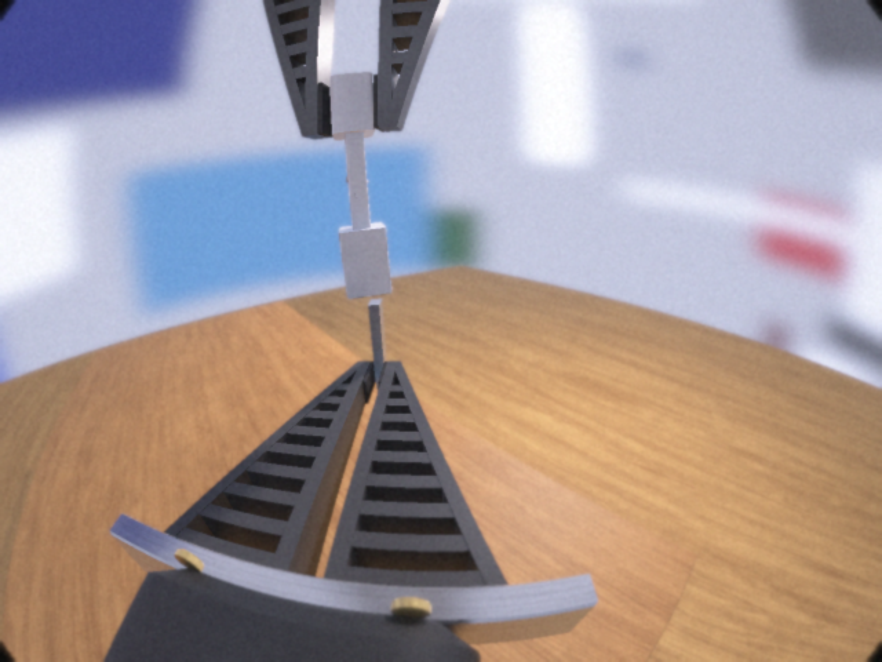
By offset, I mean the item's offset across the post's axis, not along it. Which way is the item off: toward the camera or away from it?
Toward the camera, 13 mm.
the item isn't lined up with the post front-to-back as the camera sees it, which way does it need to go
back, away from the camera
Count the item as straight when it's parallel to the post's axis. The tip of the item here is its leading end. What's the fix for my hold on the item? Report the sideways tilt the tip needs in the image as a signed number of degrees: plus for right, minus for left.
-3°
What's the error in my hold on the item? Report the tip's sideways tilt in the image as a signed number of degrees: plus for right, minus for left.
3°
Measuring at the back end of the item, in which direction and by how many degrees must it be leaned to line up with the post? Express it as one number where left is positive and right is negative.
-3°
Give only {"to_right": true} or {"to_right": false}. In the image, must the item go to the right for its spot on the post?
{"to_right": true}
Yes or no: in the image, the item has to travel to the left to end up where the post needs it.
No
